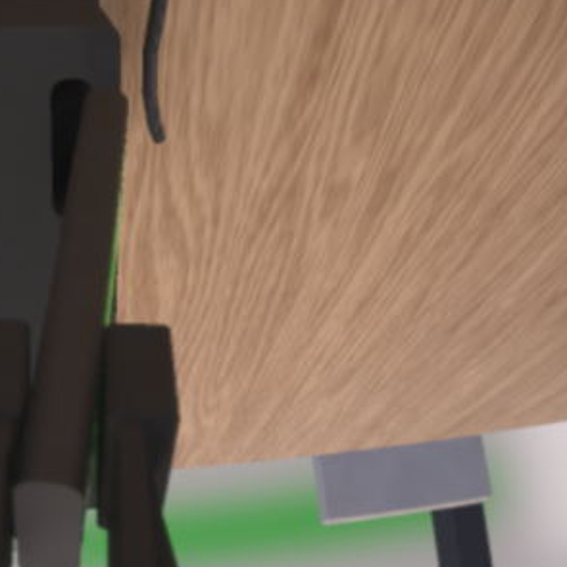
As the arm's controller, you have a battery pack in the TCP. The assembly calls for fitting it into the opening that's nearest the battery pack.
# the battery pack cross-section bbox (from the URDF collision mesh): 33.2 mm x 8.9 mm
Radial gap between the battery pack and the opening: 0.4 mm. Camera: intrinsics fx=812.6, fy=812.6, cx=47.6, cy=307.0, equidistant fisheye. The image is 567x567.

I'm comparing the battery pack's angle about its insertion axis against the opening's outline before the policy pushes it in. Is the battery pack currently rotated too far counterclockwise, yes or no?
No.
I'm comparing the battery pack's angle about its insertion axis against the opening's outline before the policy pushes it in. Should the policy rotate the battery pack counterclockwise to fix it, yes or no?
Yes.
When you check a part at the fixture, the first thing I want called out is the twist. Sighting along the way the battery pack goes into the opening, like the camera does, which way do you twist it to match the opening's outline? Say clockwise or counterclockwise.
counterclockwise
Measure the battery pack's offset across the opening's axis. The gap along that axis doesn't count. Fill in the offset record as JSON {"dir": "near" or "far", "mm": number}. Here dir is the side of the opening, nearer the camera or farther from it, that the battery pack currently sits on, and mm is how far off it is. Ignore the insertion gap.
{"dir": "near", "mm": 3}
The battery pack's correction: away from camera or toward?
Away from the camera.
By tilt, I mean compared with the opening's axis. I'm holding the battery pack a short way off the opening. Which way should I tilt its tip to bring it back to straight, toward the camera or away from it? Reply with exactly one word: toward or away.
away
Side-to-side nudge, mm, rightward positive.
-6 mm
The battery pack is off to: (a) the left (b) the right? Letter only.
b
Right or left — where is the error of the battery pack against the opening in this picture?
Right
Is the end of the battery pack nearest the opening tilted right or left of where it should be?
right
